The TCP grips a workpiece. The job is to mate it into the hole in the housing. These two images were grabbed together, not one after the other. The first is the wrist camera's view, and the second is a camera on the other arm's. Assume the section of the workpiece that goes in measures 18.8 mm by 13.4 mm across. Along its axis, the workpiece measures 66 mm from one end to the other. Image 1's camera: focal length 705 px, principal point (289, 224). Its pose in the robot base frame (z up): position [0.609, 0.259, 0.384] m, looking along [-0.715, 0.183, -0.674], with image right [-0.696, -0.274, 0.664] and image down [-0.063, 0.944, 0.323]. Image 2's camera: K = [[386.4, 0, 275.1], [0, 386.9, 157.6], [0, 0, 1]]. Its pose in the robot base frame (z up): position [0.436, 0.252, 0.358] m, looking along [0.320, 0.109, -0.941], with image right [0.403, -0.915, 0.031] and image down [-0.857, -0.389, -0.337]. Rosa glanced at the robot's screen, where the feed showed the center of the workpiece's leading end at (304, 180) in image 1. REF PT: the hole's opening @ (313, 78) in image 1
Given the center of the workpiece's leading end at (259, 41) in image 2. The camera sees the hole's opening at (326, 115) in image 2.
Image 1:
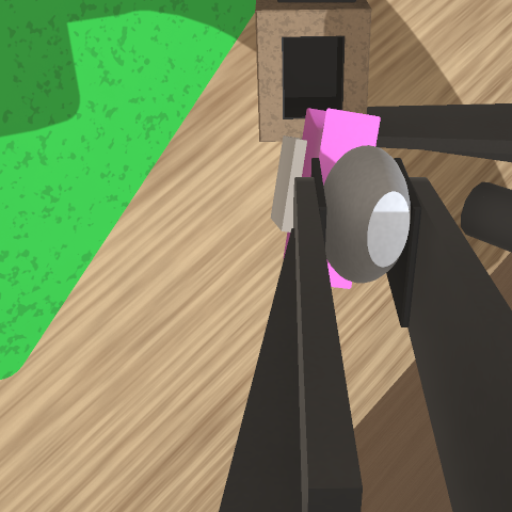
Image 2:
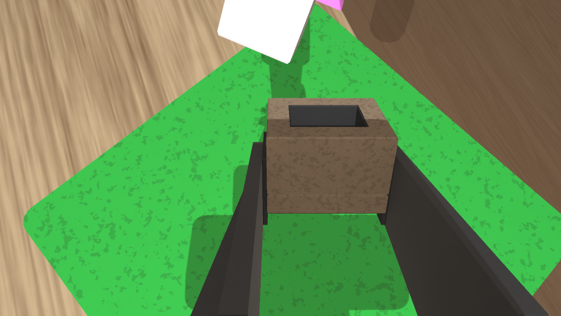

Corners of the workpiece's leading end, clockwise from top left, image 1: (283, 137), (338, 146), (325, 222), (271, 215)
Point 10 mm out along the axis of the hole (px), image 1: (315, 91)
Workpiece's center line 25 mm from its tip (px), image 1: (327, 193)
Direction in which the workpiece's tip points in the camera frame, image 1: [-0.15, -0.16, 0.97]
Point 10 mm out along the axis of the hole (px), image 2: (328, 79)
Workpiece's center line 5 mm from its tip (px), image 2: (265, 23)
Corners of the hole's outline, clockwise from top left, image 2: (289, 105), (357, 105), (367, 126), (291, 126)
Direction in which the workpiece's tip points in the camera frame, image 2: [-0.32, 0.74, 0.59]
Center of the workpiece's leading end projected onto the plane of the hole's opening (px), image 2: (260, 111)
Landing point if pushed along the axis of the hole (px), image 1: (301, 148)
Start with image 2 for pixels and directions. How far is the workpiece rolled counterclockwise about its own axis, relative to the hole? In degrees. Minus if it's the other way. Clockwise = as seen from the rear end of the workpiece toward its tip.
-11.3
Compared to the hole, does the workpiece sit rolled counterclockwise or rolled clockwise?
Clockwise
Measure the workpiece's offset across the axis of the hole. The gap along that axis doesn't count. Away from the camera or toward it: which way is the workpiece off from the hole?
away
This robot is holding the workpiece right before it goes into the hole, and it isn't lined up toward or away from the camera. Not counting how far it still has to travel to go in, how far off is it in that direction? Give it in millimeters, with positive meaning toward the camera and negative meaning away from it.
-1.8 mm
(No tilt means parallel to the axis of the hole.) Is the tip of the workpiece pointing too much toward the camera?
No
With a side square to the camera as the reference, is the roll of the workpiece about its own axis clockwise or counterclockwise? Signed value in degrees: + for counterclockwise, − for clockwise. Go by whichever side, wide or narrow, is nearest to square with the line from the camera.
-7.8
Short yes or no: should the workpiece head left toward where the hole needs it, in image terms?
No
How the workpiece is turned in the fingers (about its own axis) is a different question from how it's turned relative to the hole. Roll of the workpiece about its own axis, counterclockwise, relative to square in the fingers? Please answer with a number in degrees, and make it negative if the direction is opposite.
-8.9
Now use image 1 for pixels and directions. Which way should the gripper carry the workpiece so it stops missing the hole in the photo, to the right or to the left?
It should carry it to the right.
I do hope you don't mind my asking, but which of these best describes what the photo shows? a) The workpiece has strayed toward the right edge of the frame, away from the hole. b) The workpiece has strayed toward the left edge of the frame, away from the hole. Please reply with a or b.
b
